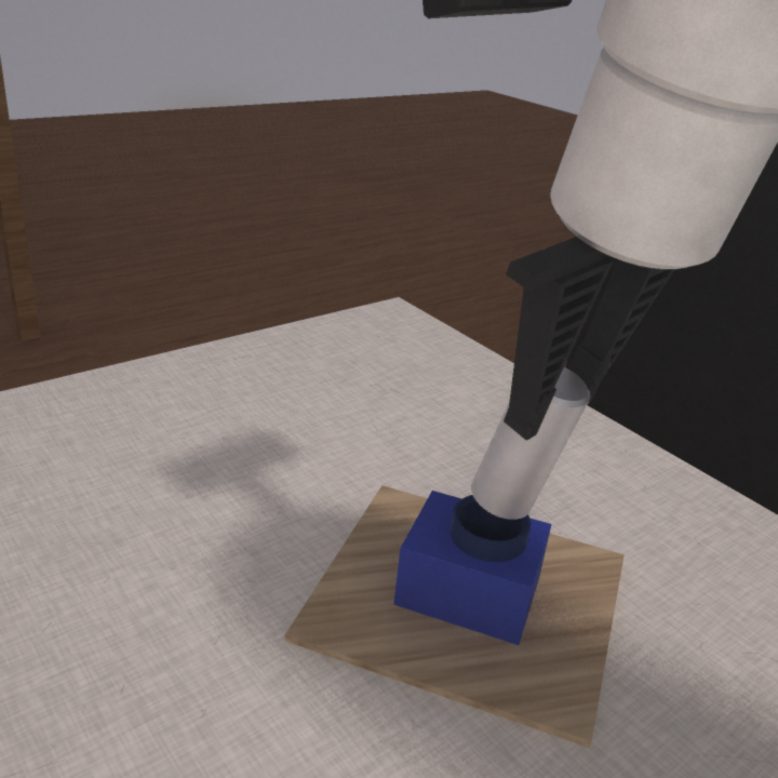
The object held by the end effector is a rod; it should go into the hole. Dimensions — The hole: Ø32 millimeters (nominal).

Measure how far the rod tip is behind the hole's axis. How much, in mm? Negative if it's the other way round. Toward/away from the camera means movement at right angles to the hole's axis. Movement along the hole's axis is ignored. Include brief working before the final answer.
Tip at x=500, y=498, hole at x=491, y=516
Gap along the axis ≈ 9.5 mm
Pushed straight in, it lands at x=497, y=513
Its miss has a component of 4.4 px away from the viewer
Scale that way ≈ 1.21 px/mm
Offset = 4.4 / 1.21 = 3.6 mm
Final answer: 3.6

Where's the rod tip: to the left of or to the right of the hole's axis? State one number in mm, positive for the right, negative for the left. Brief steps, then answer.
Tip at x=500, y=498, hole at x=491, y=516
Gap along the axis ≈ 9.5 mm
Pushed straight in, it lands at x=497, y=513
Its miss has a component of 4.6 px to the right
Scale that way ≈ 2.03 px/mm
Offset = 4.6 / 2.03 = 2.3 mm
Final answer: 2.3

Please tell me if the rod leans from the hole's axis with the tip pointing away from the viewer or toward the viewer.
Away
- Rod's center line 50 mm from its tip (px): x=538, y=421
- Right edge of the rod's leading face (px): x=526, y=508
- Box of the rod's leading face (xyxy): [473, 478, 526, 519]
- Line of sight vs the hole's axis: 53°
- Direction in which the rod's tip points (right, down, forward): [-0.27, 0.78, 0.57]
